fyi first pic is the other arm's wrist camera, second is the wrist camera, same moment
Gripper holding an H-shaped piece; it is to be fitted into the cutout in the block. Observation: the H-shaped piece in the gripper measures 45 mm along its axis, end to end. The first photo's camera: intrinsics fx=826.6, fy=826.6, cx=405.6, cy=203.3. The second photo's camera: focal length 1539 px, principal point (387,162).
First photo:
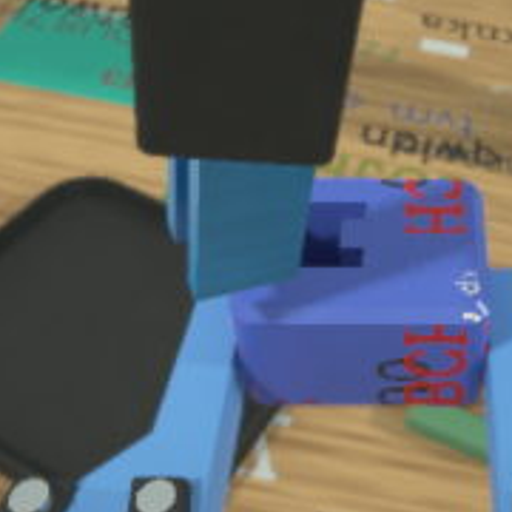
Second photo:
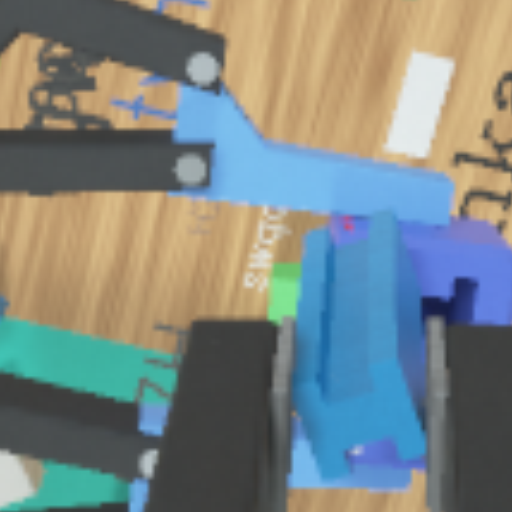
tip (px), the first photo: (232,250)
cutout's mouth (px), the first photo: (319,232)
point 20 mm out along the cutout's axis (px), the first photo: (307,124)
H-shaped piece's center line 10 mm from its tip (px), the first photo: (236,197)
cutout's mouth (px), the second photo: (428,317)
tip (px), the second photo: (363,260)
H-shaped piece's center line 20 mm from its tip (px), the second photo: (361,323)
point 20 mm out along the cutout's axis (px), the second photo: (445,356)
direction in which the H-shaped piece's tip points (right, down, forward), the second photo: [-0.01, -0.35, 0.94]
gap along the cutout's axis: 8.9 mm
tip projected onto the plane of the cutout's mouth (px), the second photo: (358,246)
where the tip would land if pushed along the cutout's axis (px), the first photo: (242,295)
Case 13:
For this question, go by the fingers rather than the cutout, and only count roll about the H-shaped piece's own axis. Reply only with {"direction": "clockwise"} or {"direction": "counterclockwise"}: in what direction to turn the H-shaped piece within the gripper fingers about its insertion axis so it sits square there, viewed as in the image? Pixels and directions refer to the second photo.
{"direction": "clockwise"}
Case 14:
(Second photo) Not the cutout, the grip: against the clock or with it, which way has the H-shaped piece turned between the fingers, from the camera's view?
against
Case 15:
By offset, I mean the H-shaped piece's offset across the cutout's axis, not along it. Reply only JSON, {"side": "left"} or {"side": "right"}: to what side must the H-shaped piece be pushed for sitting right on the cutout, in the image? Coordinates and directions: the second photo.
{"side": "right"}
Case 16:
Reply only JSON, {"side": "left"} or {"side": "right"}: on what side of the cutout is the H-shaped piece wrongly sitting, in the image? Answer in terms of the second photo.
{"side": "left"}
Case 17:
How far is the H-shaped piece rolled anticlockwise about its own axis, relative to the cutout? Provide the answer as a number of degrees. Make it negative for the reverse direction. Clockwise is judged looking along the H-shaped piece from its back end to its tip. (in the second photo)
26
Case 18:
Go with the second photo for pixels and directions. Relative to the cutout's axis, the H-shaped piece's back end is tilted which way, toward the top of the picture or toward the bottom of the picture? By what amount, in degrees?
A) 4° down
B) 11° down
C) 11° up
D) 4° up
B
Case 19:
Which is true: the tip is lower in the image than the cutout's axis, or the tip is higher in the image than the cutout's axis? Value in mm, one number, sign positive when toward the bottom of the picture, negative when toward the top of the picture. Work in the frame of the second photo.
-11.0
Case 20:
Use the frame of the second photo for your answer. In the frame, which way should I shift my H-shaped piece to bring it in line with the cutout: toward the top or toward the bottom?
bottom
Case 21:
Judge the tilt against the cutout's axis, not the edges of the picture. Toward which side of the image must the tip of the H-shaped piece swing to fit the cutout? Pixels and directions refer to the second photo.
Left
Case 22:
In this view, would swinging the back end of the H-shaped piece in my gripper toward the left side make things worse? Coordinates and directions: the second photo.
Yes
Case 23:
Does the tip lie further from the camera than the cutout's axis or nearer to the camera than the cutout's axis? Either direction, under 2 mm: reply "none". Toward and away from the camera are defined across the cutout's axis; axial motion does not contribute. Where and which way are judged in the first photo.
nearer
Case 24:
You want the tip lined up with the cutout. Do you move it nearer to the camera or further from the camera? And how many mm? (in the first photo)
further, 9.3 mm
